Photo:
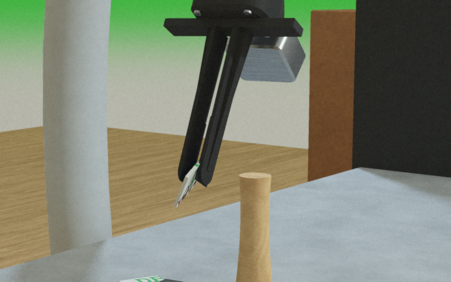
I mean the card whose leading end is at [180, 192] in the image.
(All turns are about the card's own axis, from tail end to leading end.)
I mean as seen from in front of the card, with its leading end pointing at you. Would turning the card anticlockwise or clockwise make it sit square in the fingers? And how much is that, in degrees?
anticlockwise, 32°

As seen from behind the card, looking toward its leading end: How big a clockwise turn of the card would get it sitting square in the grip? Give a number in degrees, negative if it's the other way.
32

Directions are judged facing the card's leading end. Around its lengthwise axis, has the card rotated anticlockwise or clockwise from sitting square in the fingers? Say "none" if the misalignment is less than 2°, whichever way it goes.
clockwise
